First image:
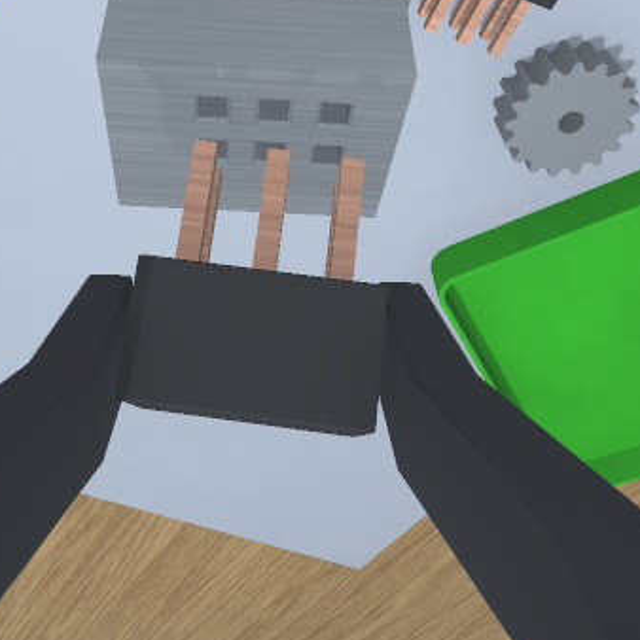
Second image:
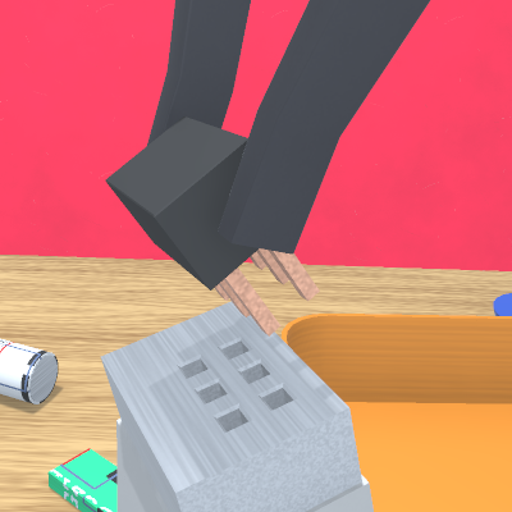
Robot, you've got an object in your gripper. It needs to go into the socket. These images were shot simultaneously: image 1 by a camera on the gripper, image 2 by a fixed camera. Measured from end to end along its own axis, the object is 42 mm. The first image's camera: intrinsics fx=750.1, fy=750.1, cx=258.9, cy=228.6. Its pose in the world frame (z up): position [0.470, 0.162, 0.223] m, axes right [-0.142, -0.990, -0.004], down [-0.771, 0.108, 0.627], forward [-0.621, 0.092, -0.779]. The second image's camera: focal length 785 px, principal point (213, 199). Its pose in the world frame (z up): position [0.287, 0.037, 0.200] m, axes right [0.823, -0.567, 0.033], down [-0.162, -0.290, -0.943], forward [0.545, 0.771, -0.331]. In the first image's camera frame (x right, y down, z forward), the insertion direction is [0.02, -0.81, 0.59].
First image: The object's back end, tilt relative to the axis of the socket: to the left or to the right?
Left
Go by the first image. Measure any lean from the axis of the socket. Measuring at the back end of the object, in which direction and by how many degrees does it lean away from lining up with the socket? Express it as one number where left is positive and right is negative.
+7°
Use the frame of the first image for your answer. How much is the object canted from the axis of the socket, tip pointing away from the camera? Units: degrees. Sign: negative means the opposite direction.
-20
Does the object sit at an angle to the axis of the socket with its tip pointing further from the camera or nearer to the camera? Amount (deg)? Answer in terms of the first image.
20° nearer
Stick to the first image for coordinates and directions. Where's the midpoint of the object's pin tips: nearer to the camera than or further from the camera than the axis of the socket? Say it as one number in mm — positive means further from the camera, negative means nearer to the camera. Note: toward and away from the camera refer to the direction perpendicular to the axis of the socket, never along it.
-13
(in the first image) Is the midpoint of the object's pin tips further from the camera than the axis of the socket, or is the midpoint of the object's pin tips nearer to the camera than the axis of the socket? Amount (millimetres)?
13 mm nearer
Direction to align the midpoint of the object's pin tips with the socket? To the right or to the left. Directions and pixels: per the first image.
Left
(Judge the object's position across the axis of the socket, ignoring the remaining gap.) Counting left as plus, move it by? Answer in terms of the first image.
1 mm
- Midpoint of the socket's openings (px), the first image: (271, 134)
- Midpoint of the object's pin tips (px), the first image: (278, 167)
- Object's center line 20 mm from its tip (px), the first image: (263, 280)
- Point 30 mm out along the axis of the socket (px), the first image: (270, 258)
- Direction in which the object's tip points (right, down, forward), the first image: [0.13, -0.95, 0.28]
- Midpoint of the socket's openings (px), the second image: (233, 380)
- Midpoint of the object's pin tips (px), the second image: (267, 293)
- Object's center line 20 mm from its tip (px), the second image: (223, 233)
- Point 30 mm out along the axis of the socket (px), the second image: (208, 279)
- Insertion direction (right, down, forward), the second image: [0.20, 0.89, 0.42]
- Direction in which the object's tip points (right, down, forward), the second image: [0.53, 0.74, 0.41]
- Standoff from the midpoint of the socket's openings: 20 mm
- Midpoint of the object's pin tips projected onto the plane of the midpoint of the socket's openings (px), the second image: (281, 360)
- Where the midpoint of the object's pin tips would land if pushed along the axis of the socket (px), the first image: (279, 85)
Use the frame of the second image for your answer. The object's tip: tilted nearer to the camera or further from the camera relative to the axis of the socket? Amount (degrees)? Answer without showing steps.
1° further
